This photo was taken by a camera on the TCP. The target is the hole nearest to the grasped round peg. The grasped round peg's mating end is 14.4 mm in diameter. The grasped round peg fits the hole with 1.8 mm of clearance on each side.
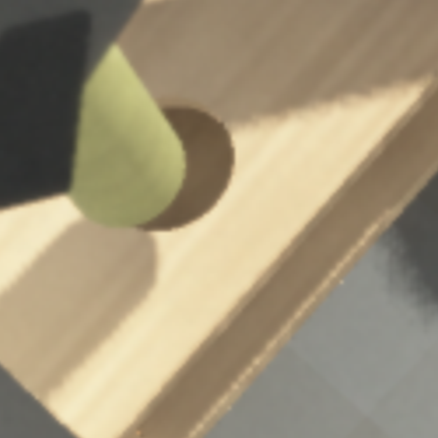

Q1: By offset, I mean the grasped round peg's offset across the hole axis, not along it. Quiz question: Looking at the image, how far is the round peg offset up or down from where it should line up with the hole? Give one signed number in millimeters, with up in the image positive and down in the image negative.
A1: -6.2 mm

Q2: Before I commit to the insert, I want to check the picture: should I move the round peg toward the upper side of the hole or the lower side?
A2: Move it toward the upper side in the picture.

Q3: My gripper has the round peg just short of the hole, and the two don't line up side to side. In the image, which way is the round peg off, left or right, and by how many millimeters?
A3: Left, 1.1 mm

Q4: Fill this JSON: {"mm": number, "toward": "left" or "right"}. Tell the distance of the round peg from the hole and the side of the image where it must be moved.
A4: {"mm": 1.1, "toward": "right"}

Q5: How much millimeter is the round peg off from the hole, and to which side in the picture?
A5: 1.1 mm to the left
